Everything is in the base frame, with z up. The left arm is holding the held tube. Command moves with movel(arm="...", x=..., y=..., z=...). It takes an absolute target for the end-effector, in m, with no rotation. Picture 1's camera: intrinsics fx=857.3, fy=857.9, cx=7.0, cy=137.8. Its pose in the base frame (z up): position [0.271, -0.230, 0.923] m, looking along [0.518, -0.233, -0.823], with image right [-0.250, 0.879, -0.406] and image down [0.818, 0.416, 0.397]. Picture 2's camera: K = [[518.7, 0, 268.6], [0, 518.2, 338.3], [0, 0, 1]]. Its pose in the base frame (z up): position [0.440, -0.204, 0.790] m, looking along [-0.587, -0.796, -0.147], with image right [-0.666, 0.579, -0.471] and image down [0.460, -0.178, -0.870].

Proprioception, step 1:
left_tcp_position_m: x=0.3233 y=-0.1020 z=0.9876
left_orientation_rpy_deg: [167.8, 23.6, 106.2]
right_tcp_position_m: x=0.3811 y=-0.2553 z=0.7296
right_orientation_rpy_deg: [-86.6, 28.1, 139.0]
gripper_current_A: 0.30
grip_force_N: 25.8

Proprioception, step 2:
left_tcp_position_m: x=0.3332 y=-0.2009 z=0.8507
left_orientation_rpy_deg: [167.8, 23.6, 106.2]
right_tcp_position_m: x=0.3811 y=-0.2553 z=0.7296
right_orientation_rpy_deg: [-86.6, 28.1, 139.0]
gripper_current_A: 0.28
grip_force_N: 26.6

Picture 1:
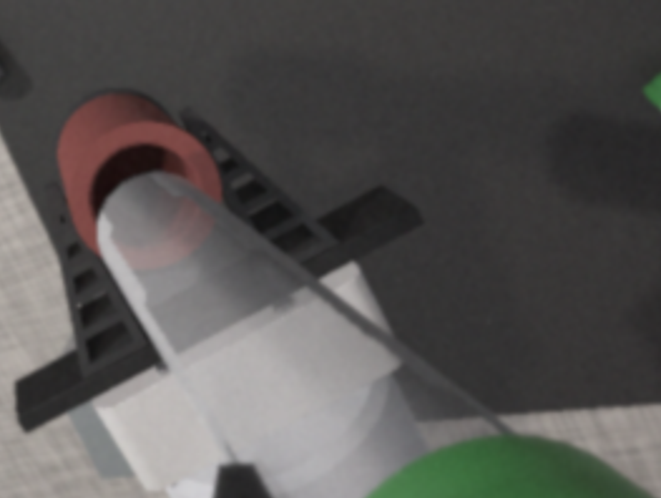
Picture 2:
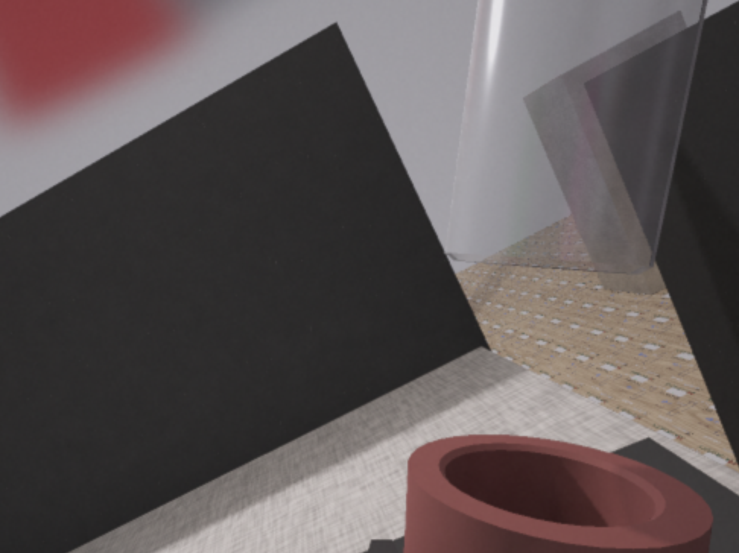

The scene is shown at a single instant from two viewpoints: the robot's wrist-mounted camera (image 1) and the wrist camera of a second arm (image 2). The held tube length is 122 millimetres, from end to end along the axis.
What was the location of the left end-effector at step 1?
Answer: x=0.3233 y=-0.1020 z=0.9876

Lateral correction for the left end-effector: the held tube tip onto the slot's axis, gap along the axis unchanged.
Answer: movel(arm="left", x=0.3328, y=-0.1988, z=0.8498)
